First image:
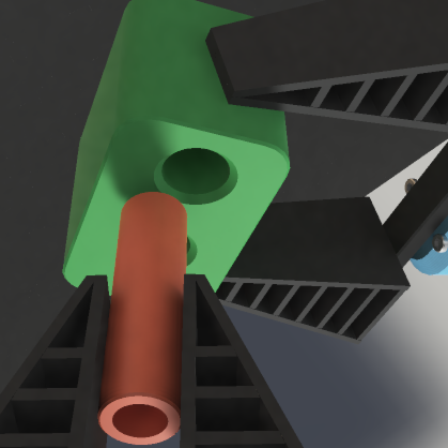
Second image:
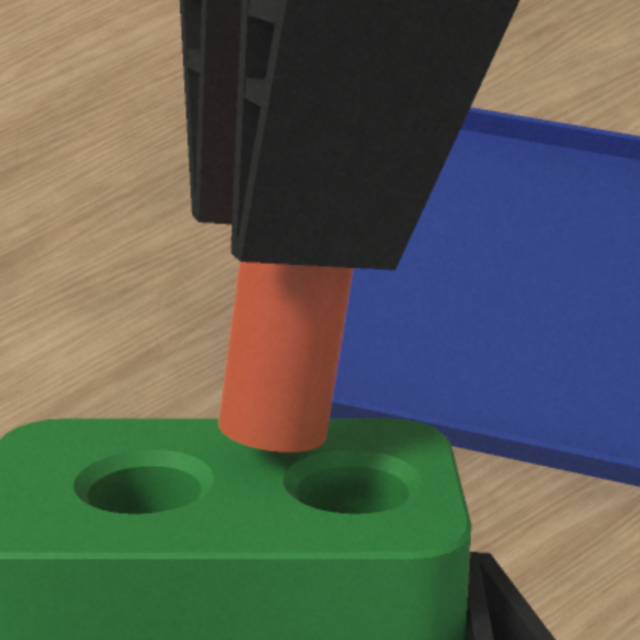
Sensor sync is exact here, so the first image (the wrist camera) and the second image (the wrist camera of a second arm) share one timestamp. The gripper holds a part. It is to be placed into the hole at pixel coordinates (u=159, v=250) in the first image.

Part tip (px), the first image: [154, 217]
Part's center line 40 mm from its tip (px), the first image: [142, 387]
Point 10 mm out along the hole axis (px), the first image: [157, 290]
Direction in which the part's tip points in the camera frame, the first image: [0.00, -0.61, 0.79]
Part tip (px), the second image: [272, 429]
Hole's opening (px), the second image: [144, 480]
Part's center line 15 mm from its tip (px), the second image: [290, 309]
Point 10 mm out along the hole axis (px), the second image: [139, 401]
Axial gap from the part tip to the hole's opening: 4 mm
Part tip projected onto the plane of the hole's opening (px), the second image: [272, 459]
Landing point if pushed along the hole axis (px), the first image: [154, 201]
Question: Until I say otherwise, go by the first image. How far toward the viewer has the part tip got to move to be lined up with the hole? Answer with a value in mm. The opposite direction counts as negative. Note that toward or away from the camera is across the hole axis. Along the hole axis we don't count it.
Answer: -16
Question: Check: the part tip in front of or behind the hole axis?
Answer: In front
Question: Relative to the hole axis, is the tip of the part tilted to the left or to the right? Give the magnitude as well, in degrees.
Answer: Right, 1 degree
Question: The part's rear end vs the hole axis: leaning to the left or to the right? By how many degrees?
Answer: Left, 1 degree
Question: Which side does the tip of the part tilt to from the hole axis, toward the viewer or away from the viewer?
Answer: Away
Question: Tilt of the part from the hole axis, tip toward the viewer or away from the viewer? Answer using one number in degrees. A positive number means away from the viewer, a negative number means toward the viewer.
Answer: 9
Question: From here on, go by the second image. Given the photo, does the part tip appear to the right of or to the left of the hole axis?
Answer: Right
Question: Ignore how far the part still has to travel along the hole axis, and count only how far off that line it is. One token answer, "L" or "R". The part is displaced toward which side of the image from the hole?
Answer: R
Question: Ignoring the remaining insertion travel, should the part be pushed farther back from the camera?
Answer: No.
